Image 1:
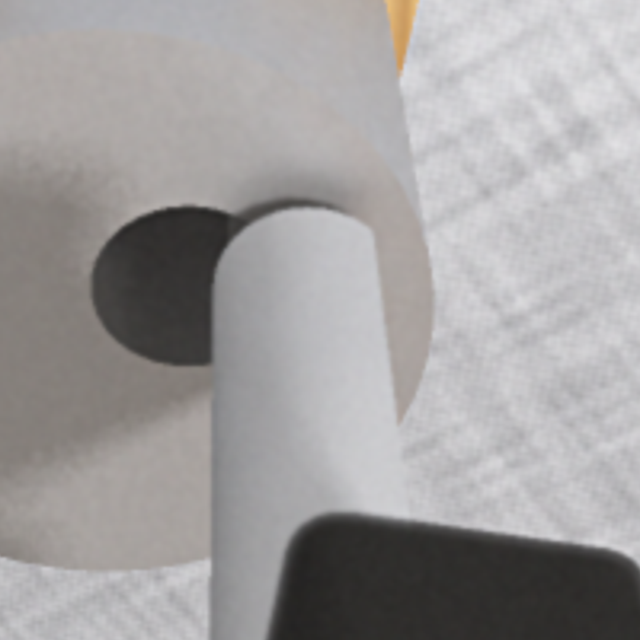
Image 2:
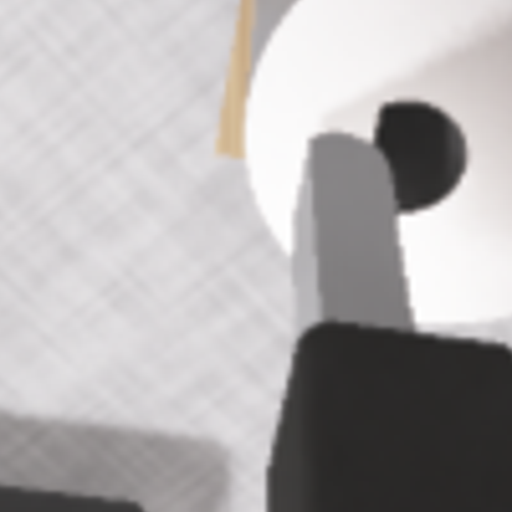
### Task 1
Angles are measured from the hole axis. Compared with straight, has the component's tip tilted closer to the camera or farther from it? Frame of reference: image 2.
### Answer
Closer to the camera.
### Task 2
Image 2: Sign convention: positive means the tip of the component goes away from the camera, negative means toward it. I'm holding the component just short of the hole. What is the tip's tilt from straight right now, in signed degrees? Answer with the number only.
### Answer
-5.4
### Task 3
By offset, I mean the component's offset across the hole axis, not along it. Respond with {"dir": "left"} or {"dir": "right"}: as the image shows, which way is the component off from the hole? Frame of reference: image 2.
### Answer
{"dir": "left"}
